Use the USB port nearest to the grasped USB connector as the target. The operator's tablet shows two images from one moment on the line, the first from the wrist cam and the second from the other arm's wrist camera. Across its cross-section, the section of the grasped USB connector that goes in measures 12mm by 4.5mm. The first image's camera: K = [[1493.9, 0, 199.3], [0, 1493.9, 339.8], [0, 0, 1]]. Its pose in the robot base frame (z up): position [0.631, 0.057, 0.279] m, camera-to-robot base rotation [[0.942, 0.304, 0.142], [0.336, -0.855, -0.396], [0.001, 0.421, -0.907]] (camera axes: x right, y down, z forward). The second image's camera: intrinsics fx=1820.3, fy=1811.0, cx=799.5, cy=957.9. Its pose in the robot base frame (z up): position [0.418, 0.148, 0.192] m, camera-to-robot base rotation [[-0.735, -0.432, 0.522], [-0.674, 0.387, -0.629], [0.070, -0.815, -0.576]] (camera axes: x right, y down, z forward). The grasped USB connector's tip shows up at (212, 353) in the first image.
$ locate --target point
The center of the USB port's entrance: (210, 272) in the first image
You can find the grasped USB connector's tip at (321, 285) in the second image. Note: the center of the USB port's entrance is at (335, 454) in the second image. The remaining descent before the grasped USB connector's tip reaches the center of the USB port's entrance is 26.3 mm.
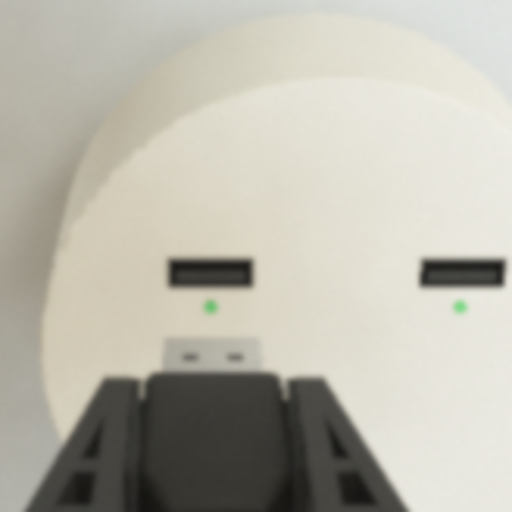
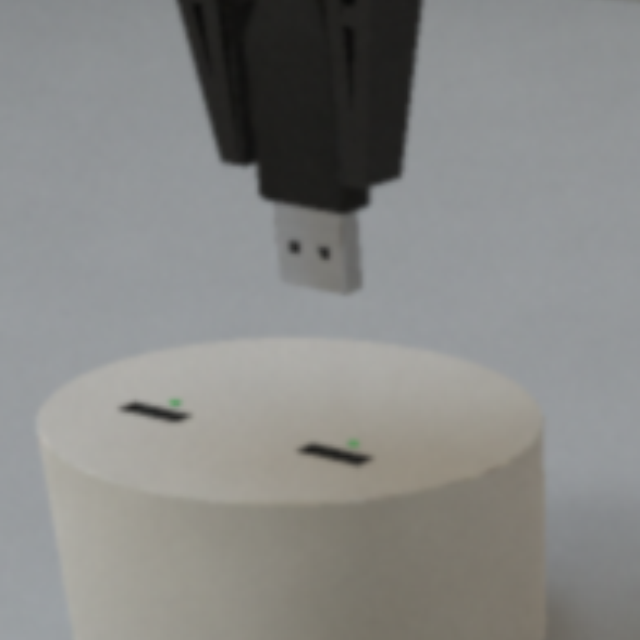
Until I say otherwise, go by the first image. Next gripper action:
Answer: It's lined up and straight, so guide it straight in.
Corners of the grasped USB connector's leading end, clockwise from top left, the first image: (163, 337), (261, 337), (260, 370), (164, 370)
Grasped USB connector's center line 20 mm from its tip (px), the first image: (213, 430)
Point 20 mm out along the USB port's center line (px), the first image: (212, 332)
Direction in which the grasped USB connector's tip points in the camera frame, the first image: [0.00, -0.42, 0.91]
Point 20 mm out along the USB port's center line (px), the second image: (324, 328)
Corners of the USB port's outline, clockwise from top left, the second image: (294, 451), (311, 442), (375, 457), (359, 466)
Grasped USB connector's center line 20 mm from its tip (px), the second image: (310, 144)
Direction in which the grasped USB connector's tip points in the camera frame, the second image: [-0.07, 0.81, 0.58]
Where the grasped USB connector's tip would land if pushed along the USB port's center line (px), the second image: (334, 454)
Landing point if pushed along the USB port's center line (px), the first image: (210, 272)
